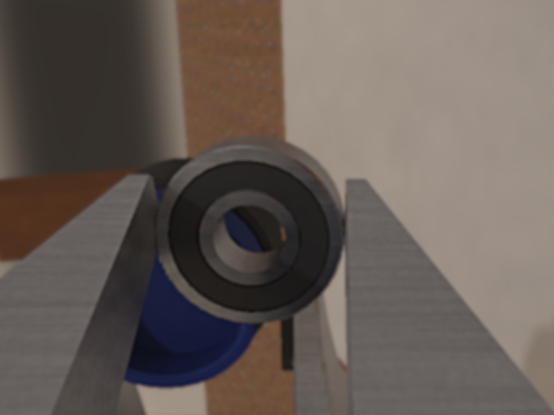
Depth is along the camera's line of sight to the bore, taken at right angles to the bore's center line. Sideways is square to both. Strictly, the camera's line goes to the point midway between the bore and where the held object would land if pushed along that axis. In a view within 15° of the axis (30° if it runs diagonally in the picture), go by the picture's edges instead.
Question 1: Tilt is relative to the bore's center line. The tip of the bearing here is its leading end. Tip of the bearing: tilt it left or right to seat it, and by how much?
Left by 2°
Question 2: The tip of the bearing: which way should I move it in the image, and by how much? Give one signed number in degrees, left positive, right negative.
2°
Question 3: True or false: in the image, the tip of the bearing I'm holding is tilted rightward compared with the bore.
True
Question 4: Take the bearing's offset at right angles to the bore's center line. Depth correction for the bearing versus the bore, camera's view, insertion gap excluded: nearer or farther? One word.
farther
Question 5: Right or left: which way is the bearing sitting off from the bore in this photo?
right
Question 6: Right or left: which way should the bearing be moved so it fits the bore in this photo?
left
